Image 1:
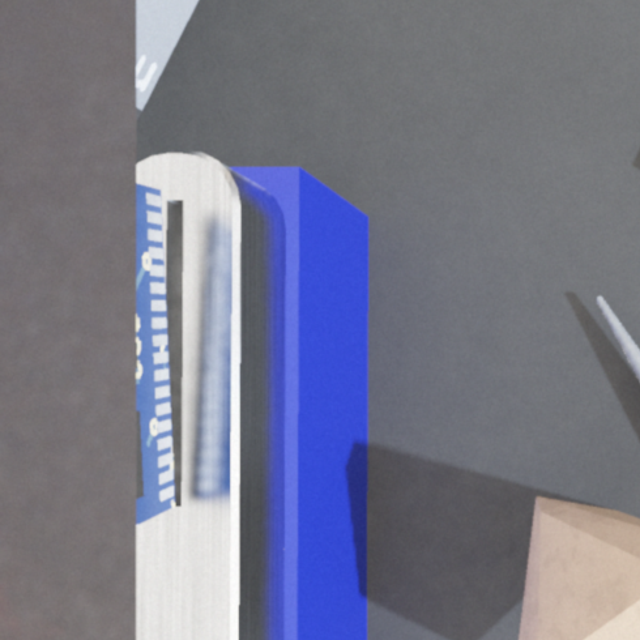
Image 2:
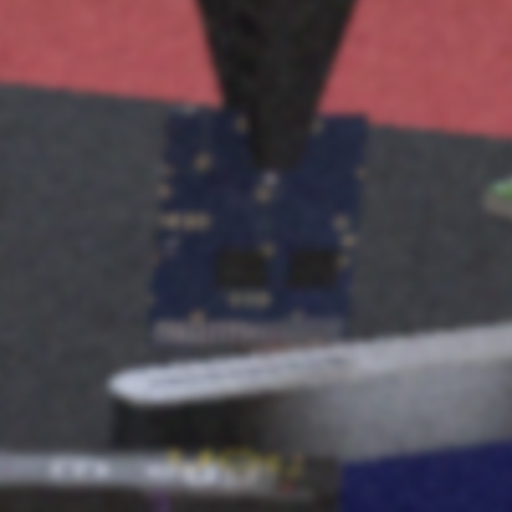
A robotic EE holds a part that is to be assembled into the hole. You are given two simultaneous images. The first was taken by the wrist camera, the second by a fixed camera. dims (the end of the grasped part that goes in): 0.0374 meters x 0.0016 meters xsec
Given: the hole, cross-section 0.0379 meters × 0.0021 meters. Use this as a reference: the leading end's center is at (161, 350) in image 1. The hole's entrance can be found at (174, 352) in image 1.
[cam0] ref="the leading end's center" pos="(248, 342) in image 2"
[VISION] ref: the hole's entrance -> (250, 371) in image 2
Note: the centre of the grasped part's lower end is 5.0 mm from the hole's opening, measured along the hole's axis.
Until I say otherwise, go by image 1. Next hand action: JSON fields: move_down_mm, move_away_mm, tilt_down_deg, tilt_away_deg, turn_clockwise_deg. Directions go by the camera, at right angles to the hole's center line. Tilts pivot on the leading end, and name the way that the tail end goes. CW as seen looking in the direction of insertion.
{"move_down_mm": 0.1, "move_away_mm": 1.0, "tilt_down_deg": -6, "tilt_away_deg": 4, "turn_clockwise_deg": 0}
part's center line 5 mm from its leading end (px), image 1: (142, 352)
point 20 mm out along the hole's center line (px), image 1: (77, 342)
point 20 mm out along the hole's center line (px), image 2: (251, 261)
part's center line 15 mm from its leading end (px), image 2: (256, 258)
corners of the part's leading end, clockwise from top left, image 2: (146, 342), (342, 340), (346, 342), (150, 345)
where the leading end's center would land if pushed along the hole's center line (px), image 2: (247, 369)
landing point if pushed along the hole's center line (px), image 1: (182, 353)
